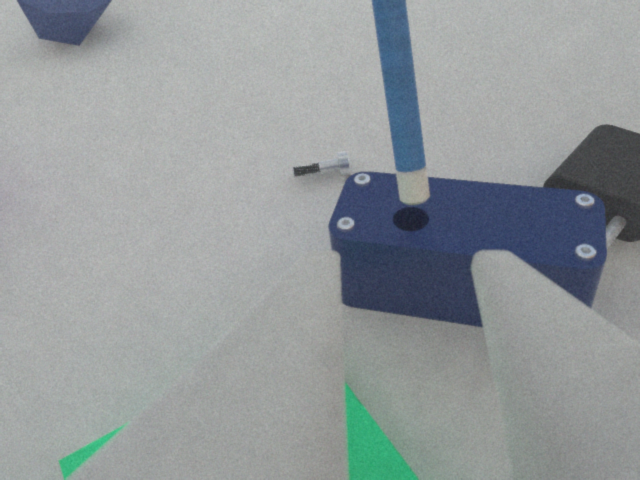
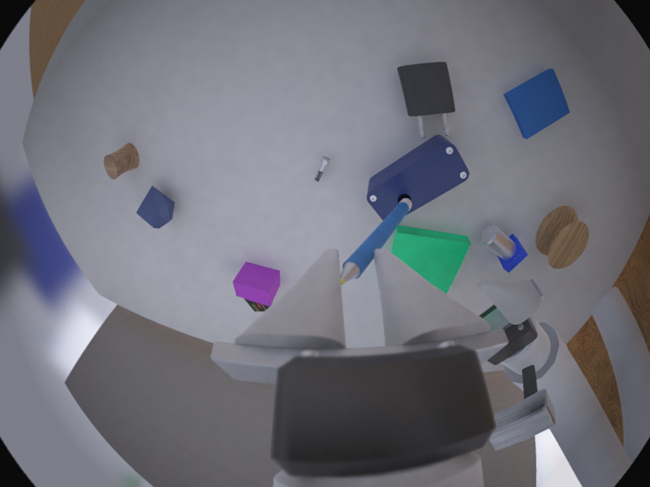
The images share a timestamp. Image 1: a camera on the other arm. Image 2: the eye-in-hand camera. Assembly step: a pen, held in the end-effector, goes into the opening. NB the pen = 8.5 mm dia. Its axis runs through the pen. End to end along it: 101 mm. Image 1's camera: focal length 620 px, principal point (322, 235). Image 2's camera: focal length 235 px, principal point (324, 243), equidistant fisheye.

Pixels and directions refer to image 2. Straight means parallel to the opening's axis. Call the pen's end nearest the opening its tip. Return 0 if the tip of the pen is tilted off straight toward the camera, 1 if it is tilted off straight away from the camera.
1
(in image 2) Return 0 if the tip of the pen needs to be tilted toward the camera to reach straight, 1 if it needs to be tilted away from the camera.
0
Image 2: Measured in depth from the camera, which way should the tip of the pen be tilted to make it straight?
Toward the camera
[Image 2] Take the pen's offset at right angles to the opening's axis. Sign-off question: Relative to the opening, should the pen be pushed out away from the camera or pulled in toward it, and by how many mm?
Out away from the camera, 0.7 mm
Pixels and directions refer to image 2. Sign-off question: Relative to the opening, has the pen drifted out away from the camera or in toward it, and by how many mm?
In toward the camera, 0.7 mm
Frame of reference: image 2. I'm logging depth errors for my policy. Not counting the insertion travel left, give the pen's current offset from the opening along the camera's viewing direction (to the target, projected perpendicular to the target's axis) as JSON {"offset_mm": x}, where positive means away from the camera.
{"offset_mm": -0.7}
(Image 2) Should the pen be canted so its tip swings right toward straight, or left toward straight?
Left
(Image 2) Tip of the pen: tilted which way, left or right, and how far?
16° to the right
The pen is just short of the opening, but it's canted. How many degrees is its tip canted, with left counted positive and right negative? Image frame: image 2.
-16°
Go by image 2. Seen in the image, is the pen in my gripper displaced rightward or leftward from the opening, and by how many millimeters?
Rightward, 1.1 mm
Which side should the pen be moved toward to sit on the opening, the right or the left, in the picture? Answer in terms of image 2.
left
